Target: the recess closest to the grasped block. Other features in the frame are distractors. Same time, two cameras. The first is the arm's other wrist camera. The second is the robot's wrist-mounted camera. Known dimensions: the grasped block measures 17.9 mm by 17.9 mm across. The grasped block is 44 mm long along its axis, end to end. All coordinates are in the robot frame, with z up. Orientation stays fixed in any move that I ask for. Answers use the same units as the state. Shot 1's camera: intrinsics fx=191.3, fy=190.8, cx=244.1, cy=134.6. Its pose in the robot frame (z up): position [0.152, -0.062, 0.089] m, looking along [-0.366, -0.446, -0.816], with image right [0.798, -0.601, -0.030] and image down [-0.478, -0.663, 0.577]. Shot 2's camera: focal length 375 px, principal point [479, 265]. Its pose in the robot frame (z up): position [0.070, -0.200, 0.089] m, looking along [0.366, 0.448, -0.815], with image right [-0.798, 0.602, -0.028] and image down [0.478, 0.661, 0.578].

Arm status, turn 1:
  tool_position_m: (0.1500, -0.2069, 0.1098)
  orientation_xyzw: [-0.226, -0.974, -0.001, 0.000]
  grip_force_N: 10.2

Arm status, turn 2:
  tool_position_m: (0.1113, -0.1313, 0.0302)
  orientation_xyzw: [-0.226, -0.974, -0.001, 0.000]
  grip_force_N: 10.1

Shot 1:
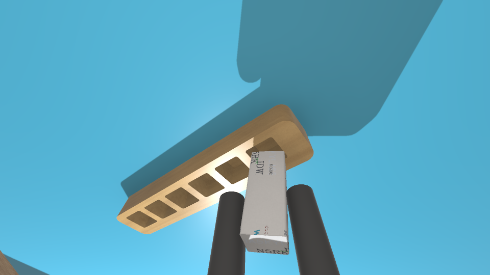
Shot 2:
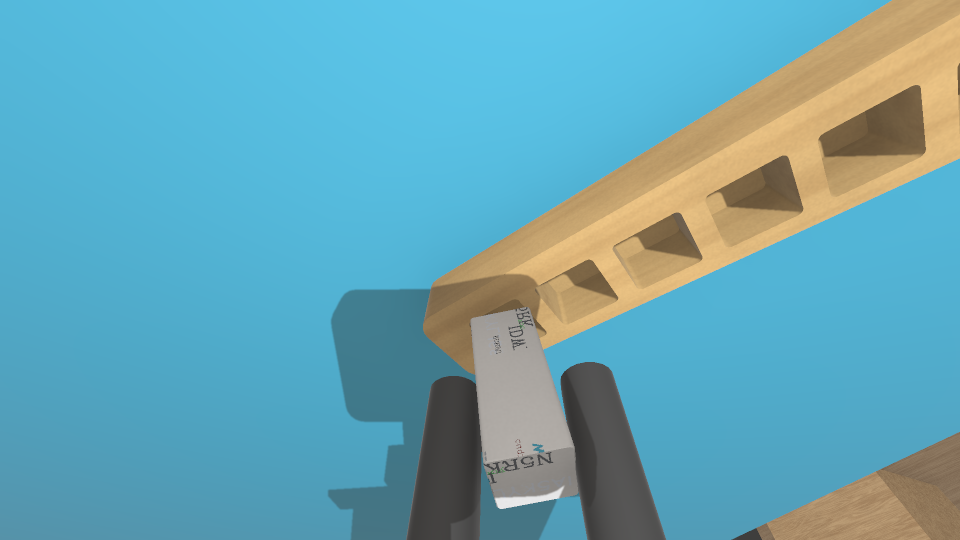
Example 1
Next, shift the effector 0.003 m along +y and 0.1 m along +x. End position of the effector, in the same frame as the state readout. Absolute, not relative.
(0.2113, -0.1283, 0.0302)
